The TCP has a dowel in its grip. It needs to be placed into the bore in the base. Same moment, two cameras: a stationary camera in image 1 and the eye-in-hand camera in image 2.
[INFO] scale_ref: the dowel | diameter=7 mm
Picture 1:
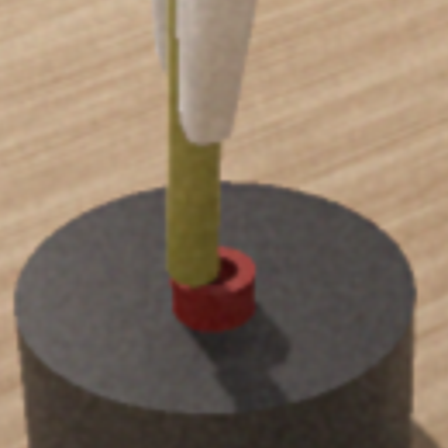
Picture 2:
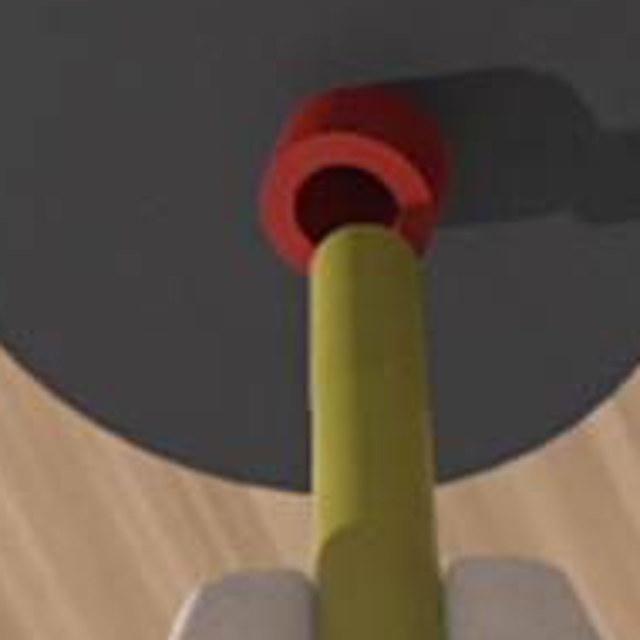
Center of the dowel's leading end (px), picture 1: [193, 267]
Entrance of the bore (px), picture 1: [212, 270]
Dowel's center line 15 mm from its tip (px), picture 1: [194, 186]
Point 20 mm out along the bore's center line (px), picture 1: [208, 145]
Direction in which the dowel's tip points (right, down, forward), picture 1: [0.00, 0.74, 0.67]
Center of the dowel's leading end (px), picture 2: [364, 271]
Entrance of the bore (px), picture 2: [346, 212]
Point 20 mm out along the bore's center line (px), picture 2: [285, 400]
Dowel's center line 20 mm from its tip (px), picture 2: [373, 469]
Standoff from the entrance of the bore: 2.0 mm
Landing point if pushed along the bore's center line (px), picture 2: [369, 254]
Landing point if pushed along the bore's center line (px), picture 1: [193, 279]
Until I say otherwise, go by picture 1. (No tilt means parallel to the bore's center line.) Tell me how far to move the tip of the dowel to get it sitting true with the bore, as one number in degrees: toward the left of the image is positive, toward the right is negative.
-2°
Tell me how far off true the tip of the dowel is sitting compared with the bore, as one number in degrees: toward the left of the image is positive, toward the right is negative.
2°
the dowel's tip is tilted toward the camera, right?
no
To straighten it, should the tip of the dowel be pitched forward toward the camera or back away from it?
The tip should be pitched forward toward the camera.
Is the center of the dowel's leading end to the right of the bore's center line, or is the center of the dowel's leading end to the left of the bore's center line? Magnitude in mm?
Left, 2.7 mm
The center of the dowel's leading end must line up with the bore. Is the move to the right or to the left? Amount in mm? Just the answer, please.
Right, 2.7 mm
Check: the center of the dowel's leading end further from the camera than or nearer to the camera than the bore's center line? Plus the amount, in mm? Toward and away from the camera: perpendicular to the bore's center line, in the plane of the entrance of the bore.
Nearer, 2.1 mm
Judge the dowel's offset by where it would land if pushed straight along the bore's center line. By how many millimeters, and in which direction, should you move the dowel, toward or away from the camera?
2.1 mm away from the camera
